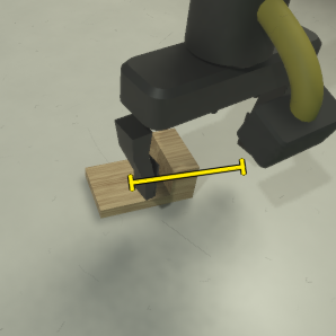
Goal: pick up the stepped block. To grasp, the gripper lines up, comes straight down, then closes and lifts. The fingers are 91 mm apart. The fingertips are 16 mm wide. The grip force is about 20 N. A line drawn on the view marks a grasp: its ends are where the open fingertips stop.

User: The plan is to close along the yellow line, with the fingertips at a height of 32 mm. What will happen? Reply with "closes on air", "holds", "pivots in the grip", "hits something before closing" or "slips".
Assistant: holds
